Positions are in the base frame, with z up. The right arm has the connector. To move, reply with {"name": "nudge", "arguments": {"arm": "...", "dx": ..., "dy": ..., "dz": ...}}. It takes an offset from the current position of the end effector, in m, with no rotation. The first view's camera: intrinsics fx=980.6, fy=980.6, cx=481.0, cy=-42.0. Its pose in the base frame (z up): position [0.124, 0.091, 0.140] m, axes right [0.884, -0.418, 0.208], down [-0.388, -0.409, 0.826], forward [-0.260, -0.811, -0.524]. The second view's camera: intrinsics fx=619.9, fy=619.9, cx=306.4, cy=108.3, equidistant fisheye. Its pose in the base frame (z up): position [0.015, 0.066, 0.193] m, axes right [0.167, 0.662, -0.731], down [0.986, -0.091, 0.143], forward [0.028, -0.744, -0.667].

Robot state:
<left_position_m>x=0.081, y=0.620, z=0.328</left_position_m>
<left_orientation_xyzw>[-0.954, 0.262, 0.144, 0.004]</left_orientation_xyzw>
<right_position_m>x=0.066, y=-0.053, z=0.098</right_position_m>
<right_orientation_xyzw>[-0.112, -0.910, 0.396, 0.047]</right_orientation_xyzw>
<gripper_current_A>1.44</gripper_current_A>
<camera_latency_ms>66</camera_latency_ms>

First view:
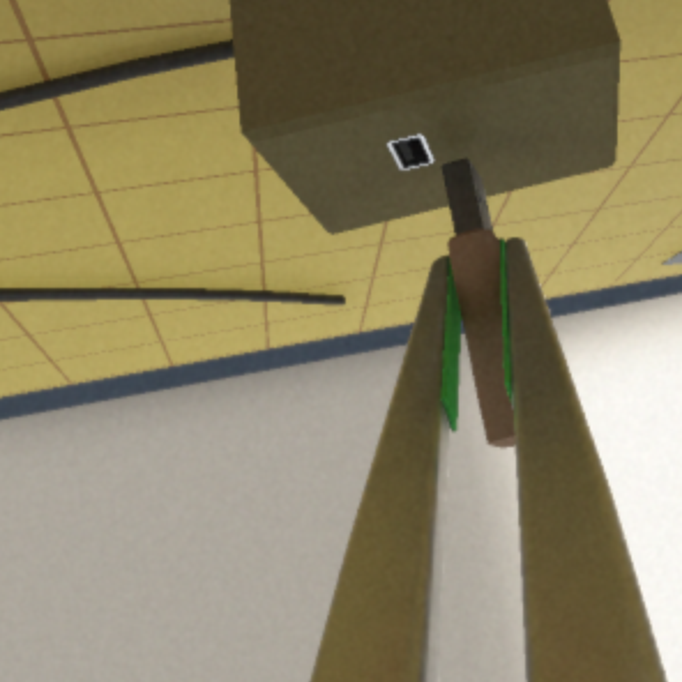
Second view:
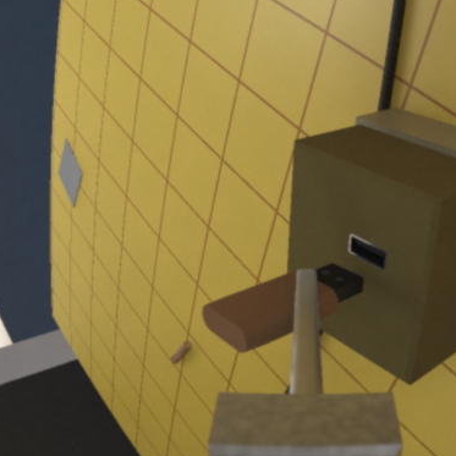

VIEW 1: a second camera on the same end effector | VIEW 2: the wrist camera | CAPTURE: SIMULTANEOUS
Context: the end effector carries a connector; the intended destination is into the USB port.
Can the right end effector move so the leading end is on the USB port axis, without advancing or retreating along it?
{"name": "nudge", "arguments": {"arm": "right", "dx": -0.006, "dy": 0.005, "dz": 0.000}}

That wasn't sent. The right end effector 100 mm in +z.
{"name": "nudge", "arguments": {"arm": "right", "dx": 0.000, "dy": 0.000, "dz": 0.100}}
